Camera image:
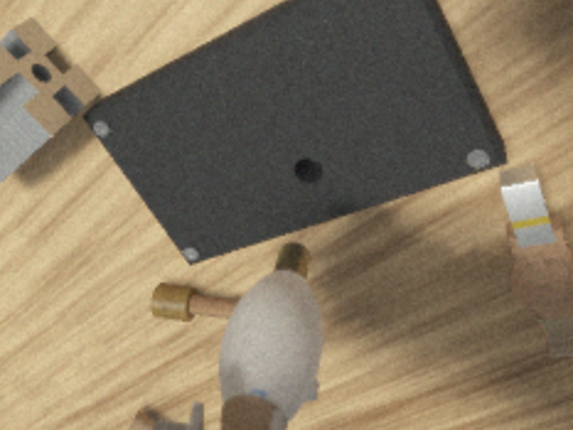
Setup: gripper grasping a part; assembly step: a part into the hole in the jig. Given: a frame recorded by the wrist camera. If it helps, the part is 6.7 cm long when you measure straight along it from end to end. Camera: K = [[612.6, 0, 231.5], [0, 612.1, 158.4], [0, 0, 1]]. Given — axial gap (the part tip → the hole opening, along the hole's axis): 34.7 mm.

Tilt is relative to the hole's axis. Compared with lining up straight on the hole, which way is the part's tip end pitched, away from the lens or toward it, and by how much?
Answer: Away from the lens, 2°

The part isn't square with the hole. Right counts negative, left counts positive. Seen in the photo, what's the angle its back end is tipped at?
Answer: -2°

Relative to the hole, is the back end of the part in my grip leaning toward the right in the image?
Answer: Yes

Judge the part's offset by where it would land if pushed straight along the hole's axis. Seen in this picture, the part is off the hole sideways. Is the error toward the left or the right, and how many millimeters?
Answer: Toward the right, 3.4 mm

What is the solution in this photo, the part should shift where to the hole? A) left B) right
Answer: A
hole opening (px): [308, 171]
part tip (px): [295, 254]
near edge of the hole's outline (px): [311, 159]
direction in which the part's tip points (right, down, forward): [0.24, -0.48, 0.84]
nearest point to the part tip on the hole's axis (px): [280, 249]
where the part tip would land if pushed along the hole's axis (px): [320, 174]
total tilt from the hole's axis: 3 degrees
